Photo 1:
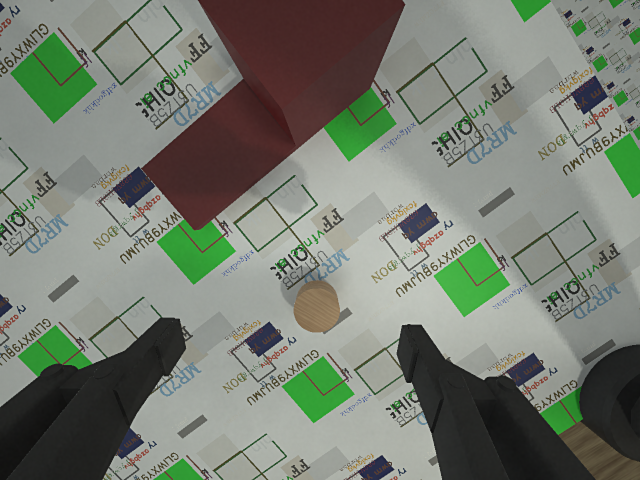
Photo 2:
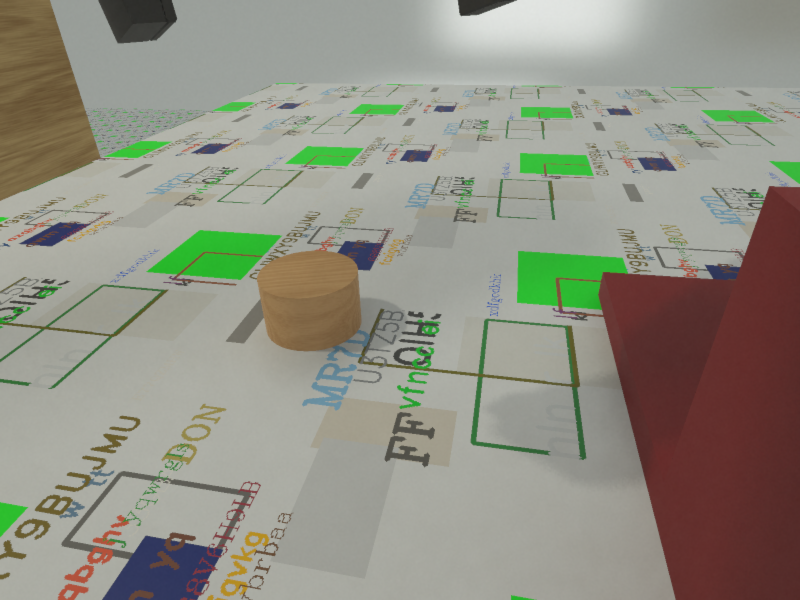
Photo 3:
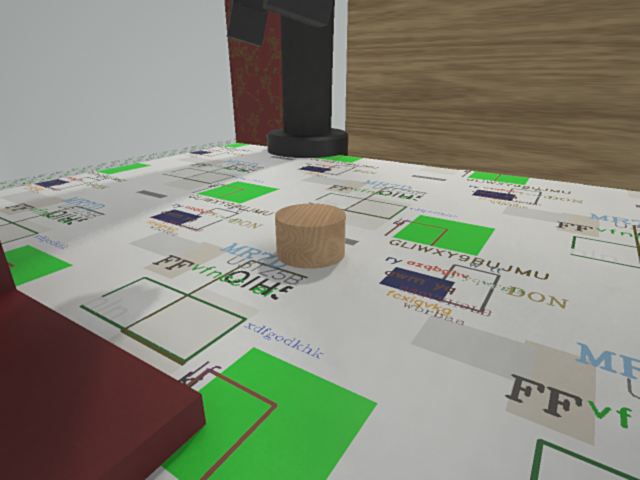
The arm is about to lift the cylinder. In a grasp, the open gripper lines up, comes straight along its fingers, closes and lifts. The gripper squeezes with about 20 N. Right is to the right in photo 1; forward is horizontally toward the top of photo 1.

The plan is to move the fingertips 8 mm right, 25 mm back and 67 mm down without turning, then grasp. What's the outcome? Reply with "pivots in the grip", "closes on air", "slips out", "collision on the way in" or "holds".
closes on air

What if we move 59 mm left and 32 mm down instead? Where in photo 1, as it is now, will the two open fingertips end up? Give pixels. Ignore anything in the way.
[105, 304] and [270, 308]

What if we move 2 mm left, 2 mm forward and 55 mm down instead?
[227, 286] and [368, 290]

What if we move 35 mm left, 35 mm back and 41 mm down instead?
[165, 354] and [315, 358]
